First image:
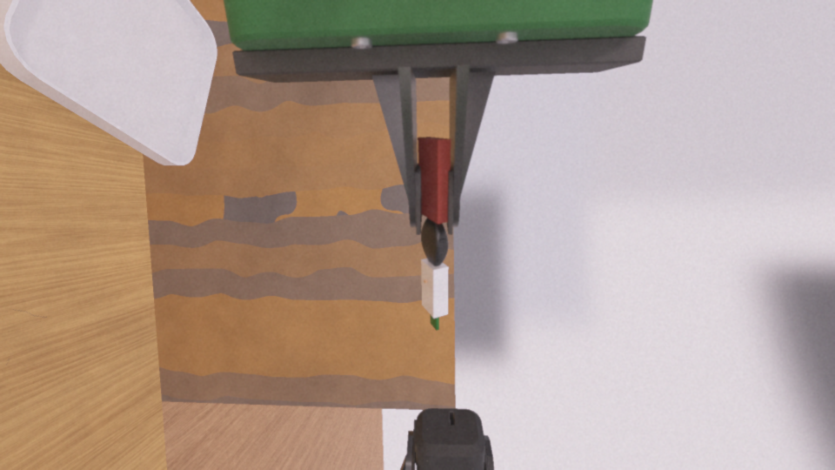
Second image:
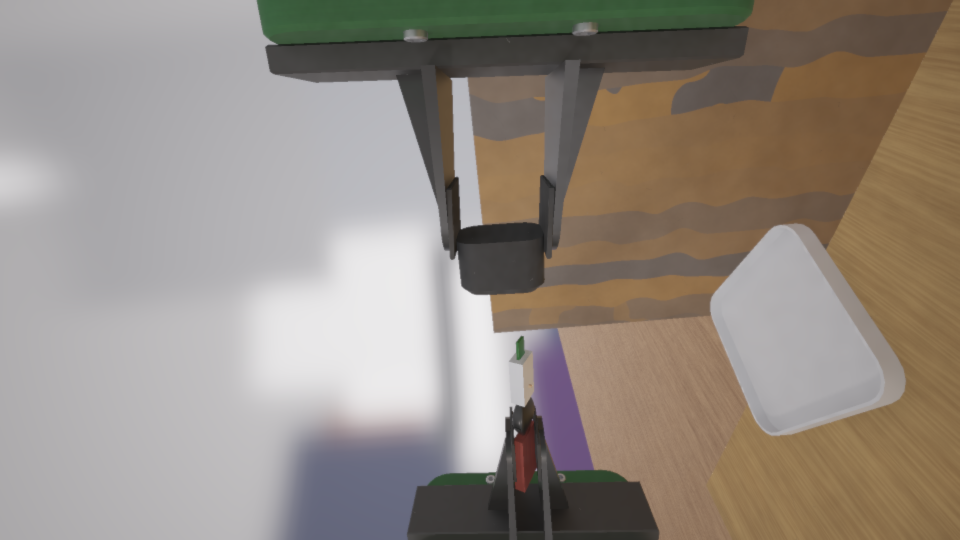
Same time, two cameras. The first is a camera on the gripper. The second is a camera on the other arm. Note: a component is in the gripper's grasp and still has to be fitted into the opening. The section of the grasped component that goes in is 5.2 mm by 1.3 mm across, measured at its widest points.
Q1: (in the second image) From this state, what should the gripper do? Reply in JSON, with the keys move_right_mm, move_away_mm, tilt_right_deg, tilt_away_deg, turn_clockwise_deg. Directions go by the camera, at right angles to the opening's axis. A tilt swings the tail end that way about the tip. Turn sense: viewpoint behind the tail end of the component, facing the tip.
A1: {"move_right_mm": -5.8, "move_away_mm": -13.5, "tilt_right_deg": 0, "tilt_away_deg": 0, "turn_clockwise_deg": 26}

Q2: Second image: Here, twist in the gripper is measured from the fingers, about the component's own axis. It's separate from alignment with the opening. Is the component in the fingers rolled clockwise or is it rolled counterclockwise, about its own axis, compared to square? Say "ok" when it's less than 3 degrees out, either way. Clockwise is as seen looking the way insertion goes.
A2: Counterclockwise

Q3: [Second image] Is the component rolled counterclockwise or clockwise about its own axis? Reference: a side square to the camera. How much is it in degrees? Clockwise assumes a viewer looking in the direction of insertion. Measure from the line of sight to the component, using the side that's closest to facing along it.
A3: Unclear from this view: somewhere between 14.0 degrees counterclockwise and 47.0 degrees counterclockwise. A closer look or another angle would help.
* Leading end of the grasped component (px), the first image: (434, 326)
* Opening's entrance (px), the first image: (452, 418)
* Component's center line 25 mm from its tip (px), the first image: (434, 265)
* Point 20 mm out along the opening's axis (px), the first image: (452, 373)
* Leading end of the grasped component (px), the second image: (519, 339)
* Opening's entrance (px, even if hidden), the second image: (498, 280)
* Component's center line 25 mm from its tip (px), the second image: (522, 395)
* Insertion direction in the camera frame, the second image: [-0.08, -0.93, -0.35]
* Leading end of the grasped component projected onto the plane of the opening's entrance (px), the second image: (516, 263)
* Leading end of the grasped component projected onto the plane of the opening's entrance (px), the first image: (435, 389)
